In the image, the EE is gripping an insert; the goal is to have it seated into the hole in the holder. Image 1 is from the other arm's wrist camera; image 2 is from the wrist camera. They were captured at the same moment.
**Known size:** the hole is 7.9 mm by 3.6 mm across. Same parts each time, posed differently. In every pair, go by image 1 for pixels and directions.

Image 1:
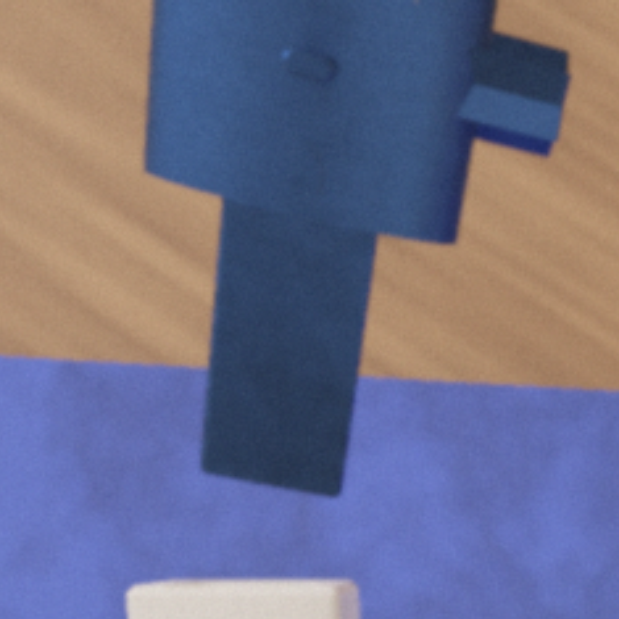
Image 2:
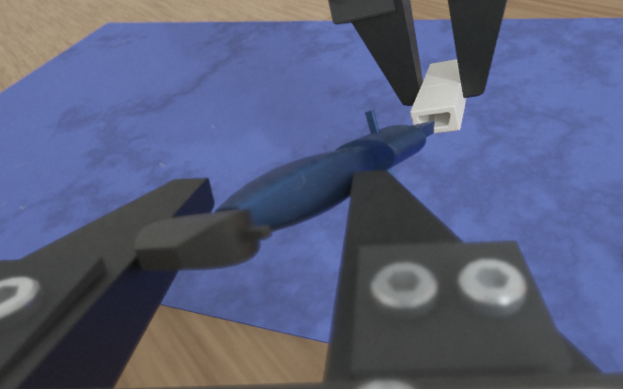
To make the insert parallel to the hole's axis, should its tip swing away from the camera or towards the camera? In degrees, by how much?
20 degrees towards
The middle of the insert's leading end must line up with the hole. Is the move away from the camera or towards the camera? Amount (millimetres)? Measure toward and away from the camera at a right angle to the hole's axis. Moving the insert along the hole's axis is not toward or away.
1 mm away
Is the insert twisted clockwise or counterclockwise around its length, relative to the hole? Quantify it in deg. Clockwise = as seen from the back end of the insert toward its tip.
8 degrees counterclockwise
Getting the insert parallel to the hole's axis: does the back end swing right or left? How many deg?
9 degrees left
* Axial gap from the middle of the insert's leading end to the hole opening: 6 mm

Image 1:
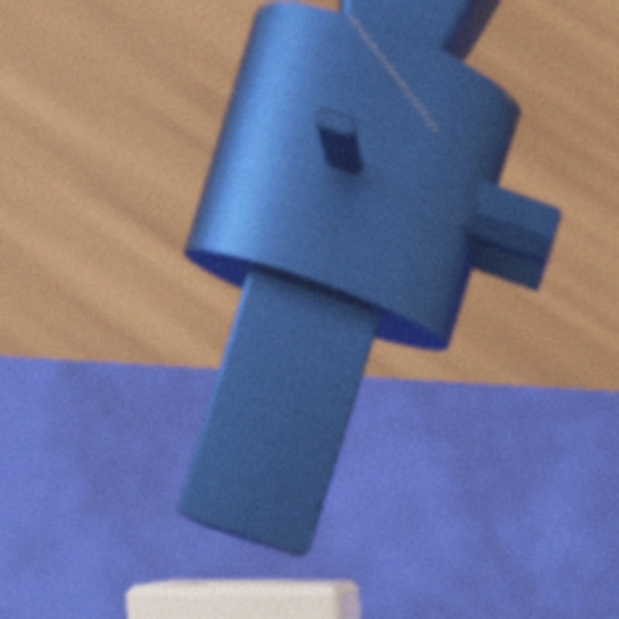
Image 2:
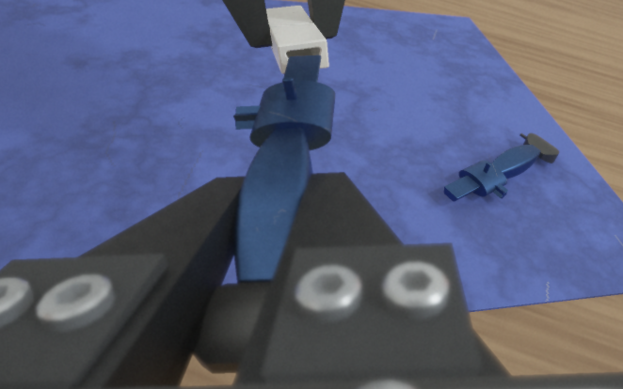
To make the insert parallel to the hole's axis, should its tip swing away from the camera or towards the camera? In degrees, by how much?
6 degrees away
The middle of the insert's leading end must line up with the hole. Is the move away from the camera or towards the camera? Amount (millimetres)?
0 mm
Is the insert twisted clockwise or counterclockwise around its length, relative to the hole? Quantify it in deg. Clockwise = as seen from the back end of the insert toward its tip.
3 degrees counterclockwise
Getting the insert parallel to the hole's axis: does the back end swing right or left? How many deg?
20 degrees left
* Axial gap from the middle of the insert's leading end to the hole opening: 2 mm

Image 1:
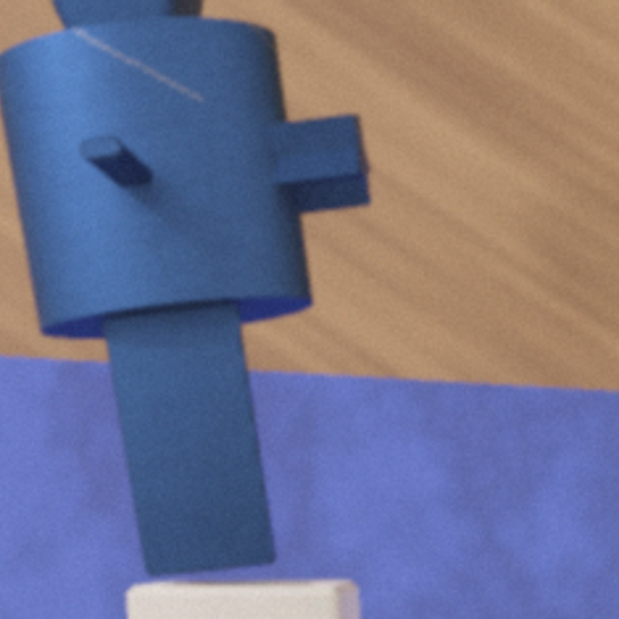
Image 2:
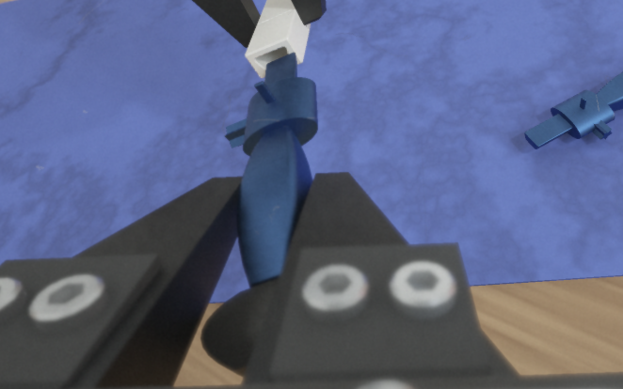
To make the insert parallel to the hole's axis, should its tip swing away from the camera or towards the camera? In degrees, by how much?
4 degrees away
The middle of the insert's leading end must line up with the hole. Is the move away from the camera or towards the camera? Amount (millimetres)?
2 mm towards
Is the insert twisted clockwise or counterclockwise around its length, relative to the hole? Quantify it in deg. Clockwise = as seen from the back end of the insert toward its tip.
1 degree clockwise
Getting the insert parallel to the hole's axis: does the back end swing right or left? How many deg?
6 degrees right
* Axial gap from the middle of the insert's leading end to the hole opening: 1 mm

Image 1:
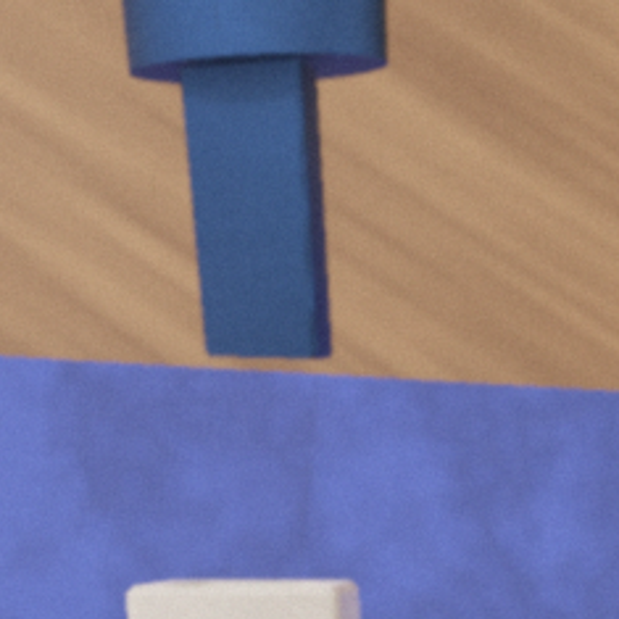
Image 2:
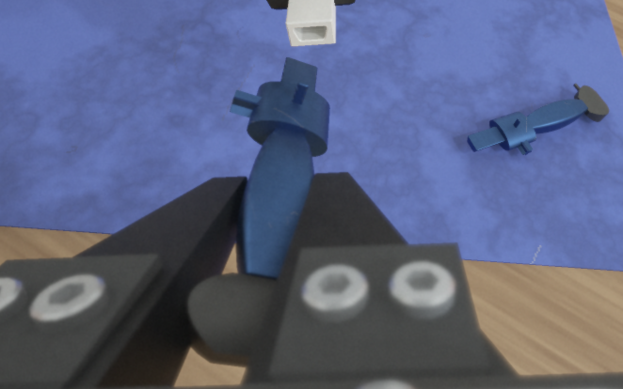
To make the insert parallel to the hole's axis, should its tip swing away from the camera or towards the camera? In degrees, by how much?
8 degrees towards
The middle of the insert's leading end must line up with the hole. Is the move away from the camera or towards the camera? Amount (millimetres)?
0 mm
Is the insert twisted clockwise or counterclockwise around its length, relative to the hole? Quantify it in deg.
25 degrees clockwise
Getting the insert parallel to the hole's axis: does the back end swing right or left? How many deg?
1 degree right
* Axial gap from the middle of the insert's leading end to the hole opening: 12 mm
